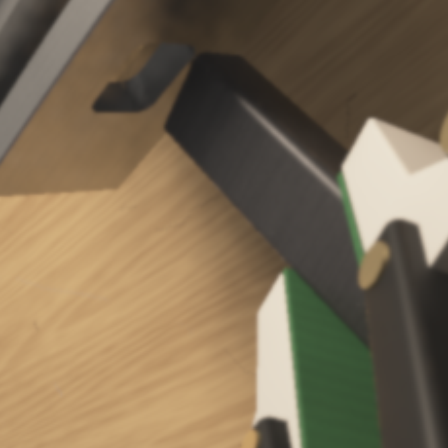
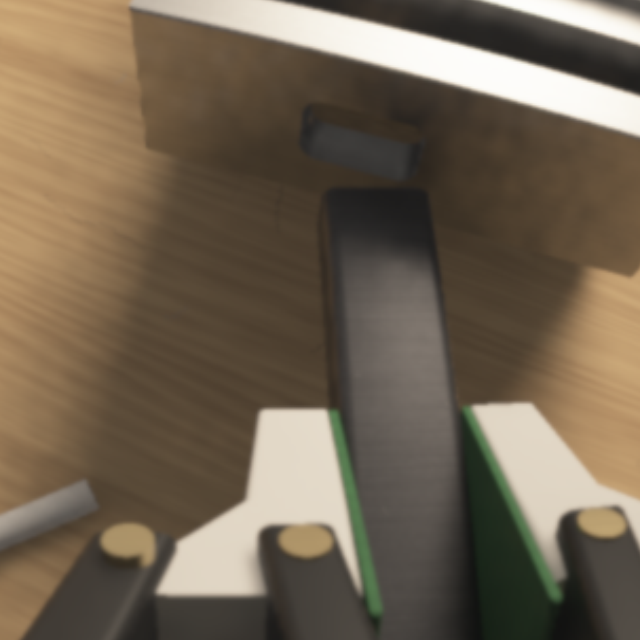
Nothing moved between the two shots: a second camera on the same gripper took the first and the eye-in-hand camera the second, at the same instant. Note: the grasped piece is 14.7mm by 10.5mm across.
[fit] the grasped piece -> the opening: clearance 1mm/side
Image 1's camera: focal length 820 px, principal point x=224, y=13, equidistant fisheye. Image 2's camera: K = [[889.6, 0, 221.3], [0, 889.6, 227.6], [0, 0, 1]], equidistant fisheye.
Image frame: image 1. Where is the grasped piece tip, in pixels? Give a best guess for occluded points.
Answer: x=201, y=91

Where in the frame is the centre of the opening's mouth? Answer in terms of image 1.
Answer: x=143, y=79

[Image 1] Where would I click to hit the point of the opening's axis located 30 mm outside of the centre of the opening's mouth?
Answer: x=231, y=246

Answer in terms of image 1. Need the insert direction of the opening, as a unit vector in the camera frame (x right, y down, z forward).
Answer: [-0.45, -0.73, 0.52]

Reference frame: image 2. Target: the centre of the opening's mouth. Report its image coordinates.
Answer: x=360, y=142

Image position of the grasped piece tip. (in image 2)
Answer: x=371, y=206

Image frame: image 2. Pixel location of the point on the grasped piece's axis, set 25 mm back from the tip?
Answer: x=389, y=372

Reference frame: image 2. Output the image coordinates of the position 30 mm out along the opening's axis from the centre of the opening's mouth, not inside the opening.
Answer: x=303, y=339

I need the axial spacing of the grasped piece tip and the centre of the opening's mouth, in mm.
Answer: 5.0

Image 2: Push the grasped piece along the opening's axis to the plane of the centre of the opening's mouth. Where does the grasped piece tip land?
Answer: x=378, y=177

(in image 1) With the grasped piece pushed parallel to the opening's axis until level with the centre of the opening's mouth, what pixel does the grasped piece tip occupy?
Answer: x=187, y=66

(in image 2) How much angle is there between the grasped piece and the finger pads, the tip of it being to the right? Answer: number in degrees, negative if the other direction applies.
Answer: 0

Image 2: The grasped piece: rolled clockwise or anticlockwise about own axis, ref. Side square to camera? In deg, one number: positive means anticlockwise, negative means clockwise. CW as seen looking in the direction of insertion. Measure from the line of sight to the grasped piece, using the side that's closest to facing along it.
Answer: -12

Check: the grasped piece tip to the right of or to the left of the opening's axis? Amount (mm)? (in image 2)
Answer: 3.7 mm right

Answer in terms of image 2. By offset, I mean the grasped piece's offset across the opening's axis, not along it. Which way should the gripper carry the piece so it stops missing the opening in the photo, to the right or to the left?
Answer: It should carry it to the left.

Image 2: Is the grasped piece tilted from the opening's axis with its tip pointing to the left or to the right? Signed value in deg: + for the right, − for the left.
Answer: -18

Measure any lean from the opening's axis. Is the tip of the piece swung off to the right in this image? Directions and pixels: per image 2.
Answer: No.

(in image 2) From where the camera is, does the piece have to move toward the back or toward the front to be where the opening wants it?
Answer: front

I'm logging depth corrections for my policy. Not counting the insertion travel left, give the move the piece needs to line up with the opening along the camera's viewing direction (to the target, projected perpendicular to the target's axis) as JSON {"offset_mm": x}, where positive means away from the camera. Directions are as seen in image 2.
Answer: {"offset_mm": -6.6}

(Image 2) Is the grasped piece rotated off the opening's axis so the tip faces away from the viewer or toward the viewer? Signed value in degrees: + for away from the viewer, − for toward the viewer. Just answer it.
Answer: 3

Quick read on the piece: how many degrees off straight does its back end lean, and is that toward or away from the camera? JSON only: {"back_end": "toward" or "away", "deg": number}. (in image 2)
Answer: {"back_end": "toward", "deg": 3}
